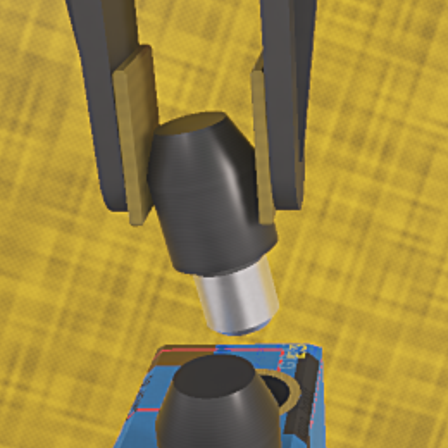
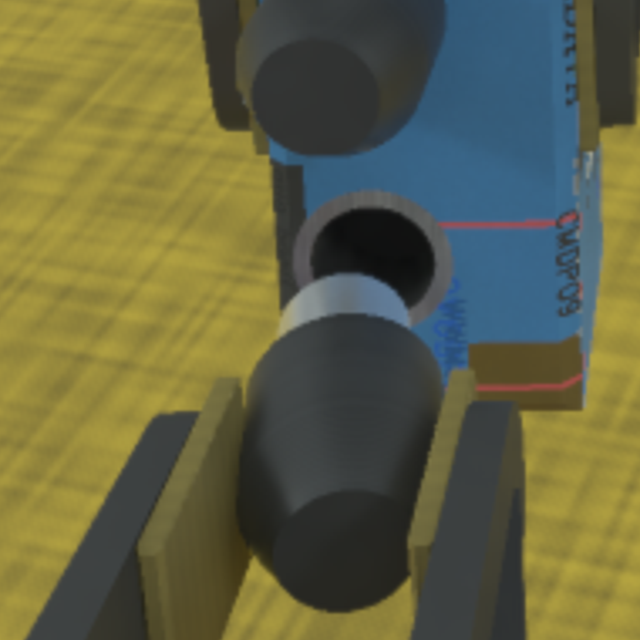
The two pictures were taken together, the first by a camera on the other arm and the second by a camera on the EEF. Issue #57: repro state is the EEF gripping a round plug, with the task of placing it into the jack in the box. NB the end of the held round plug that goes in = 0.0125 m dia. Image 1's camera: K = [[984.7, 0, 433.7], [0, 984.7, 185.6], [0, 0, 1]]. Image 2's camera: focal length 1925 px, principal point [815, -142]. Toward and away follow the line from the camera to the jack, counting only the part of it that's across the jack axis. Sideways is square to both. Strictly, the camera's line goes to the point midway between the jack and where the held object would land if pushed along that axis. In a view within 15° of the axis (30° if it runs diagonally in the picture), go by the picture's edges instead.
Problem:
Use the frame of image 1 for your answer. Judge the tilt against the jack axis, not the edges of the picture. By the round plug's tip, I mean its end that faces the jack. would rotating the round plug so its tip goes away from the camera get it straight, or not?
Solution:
yes
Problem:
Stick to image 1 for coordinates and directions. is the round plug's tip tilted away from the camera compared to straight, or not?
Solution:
no
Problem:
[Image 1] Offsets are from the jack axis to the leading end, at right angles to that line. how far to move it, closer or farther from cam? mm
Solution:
farther, 1.7 mm
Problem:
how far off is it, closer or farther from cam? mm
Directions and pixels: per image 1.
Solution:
closer, 1.7 mm
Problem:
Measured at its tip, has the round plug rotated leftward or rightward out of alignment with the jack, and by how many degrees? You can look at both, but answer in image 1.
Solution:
Rightward, 10°
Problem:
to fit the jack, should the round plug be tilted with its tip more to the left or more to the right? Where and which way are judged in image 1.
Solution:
left
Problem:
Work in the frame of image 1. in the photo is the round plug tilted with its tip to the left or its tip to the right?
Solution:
right
